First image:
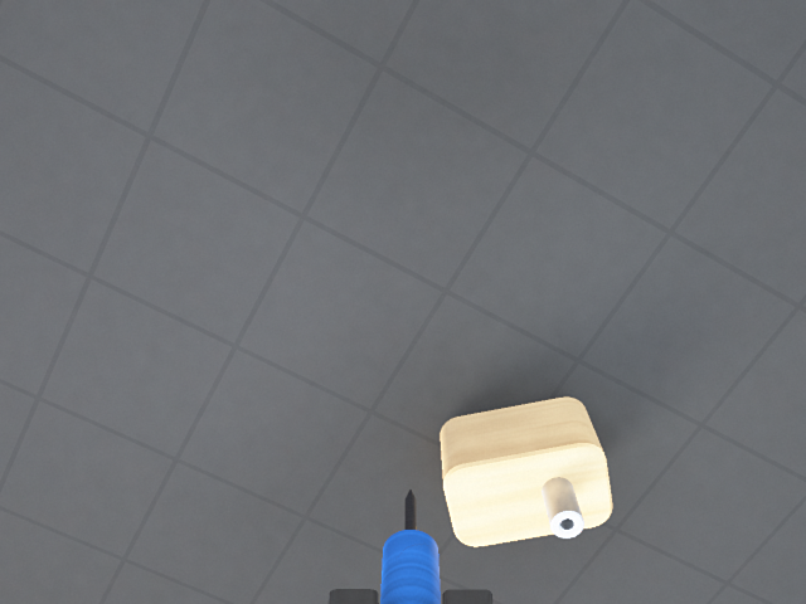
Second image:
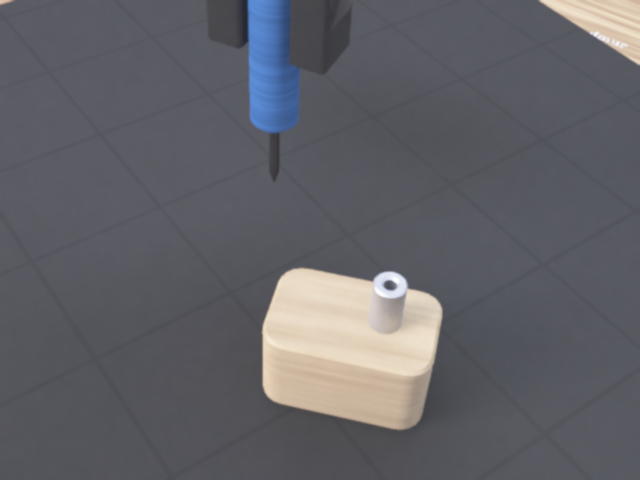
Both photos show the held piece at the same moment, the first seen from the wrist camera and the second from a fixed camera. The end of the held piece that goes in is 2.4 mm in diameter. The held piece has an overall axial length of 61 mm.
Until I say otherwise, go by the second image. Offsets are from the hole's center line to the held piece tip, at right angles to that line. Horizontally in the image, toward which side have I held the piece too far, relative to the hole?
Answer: The left.
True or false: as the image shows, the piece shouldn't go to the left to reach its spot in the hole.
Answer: True
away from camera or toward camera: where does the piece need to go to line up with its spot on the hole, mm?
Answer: toward camera, 25.9 mm
